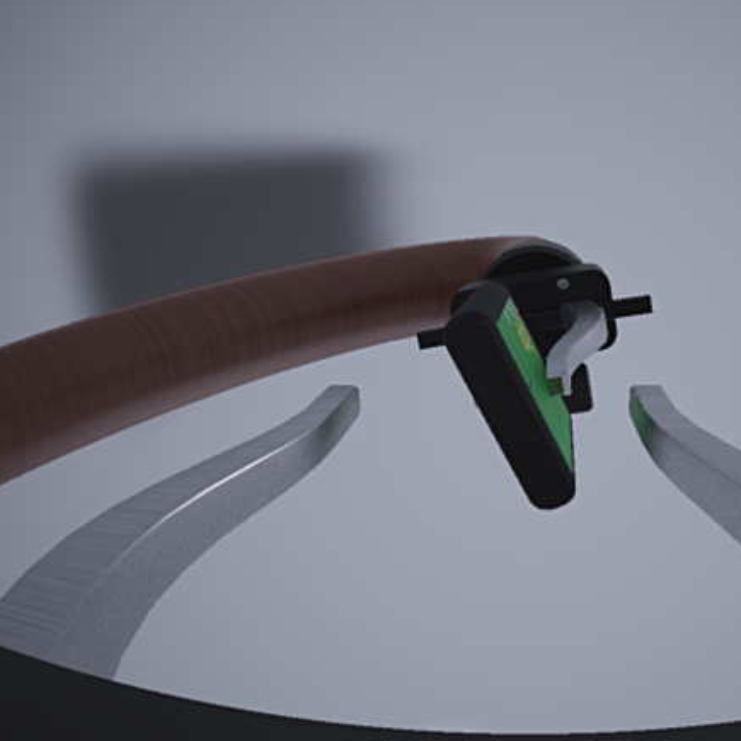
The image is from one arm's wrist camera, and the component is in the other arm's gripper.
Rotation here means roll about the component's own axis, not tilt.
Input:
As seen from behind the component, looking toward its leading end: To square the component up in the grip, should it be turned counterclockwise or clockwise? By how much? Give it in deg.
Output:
16 deg counterclockwise
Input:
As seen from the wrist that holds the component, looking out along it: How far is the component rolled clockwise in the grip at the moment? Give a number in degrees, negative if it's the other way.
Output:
16
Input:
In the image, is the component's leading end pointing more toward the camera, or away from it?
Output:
toward
